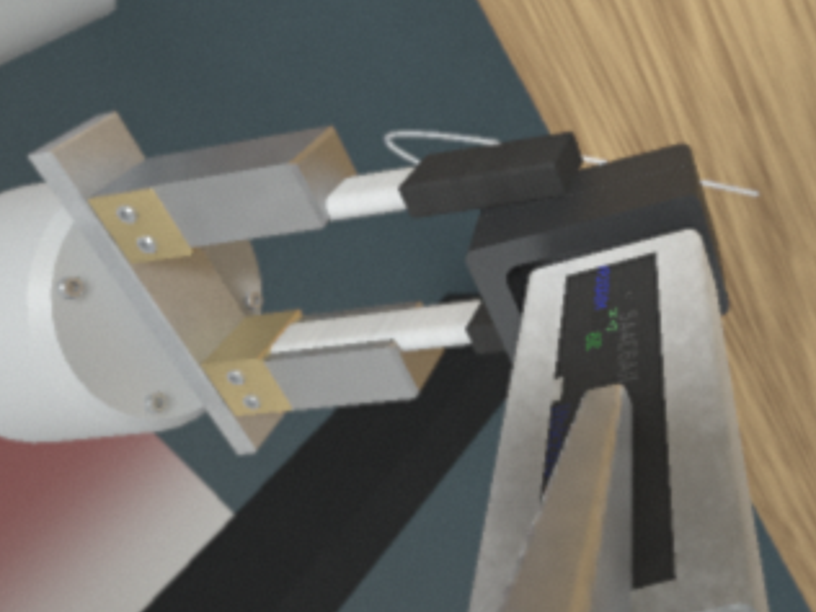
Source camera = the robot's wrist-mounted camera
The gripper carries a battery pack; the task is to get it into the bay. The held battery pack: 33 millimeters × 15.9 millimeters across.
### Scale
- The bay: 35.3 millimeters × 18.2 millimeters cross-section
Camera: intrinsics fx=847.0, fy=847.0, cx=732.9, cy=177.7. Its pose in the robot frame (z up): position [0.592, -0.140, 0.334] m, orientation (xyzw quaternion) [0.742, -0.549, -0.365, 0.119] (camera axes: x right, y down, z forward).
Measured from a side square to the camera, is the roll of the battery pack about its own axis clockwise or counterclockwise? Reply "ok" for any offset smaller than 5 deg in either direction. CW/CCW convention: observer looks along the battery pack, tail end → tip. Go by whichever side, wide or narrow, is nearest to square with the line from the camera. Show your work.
Across its tip, its midline runs from (540, 304) to (708, 260)
Square to the camera, that would run from (535, 283) to (710, 281)
So it's rolled about 17° counterclockwise
=> counterclockwise
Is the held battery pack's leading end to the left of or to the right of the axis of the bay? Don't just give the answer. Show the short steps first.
Tip at (624, 282), bay at (602, 284)
Gap along the axis ≈ 6.1 mm
Pushed straight in, it lands at (624, 265)
Its miss has a component of 21.3 px right
Scale that way ≈ 5.12 px/mm
Offset = 21.3 / 5.12 = 4.2 mm
=> right
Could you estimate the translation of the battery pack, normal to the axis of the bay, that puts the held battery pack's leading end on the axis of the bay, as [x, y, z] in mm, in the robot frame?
[-4.4, 2.9, 3.1]
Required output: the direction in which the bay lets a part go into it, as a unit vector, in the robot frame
[-0.28, 0.47, -0.84]
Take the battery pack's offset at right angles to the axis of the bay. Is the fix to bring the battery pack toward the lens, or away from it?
Away from the lens, 4.5 mm.
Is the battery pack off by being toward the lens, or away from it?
Toward the lens, 4.5 mm.
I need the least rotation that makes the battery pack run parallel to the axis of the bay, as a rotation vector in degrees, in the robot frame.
[0, 0, 0]
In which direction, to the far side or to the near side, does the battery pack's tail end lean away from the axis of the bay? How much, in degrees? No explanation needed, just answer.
0 deg
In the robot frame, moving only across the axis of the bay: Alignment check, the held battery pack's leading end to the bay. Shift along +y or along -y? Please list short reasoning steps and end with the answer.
Move right ≈ -4.2 mm, along [0.02, -0.87, -0.49]
Move to the far side ≈ 4.5 mm, along [-0.96, -0.15, 0.23]
y: -4.2 × -0.87 + 4.5 × -0.15 = 3.0 mm
=> +y
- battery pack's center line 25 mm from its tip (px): (623, 368)
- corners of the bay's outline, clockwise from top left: (500, 269), (677, 224), (699, 298), (531, 341)
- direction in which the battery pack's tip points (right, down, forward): [-0.11, -0.45, 0.88]
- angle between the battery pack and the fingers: 5 deg
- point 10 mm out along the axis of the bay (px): (601, 314)
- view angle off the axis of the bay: 34 deg
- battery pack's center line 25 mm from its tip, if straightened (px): (623, 368)
